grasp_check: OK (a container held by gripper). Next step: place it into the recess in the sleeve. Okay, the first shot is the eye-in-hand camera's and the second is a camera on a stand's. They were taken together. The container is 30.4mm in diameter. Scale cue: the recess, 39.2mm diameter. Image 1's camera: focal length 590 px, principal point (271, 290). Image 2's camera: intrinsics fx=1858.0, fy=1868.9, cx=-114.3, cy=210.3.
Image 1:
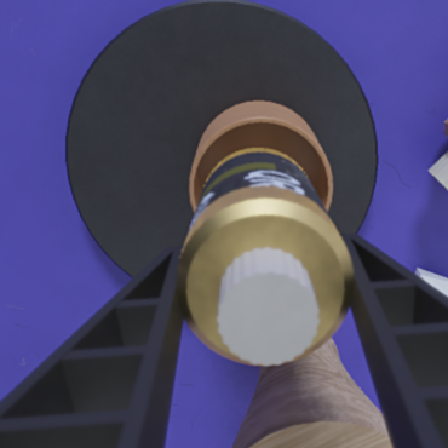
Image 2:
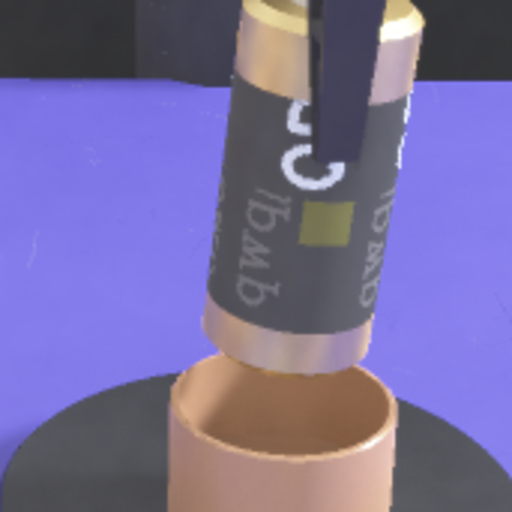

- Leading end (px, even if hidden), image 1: (257, 203)
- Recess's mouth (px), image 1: (261, 191)
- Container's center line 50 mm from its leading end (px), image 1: (263, 260)
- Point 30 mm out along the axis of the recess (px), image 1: (264, 226)
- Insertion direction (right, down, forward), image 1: [-0.04, -0.44, 0.90]
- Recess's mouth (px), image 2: (282, 399)
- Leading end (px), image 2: (283, 342)
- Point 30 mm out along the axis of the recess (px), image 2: (289, 255)
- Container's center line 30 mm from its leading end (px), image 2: (305, 194)
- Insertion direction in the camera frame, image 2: [0.05, 0.91, 0.42]
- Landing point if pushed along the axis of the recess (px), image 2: (280, 396)
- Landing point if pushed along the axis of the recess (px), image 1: (257, 191)
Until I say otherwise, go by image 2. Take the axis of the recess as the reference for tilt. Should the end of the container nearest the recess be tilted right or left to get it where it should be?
right
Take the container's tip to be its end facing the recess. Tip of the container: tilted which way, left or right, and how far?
5° to the left
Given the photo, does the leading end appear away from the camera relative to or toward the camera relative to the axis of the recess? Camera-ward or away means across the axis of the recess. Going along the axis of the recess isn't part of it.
Away
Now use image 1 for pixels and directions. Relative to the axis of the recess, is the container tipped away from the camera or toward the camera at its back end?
Toward
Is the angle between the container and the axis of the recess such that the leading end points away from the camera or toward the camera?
Away
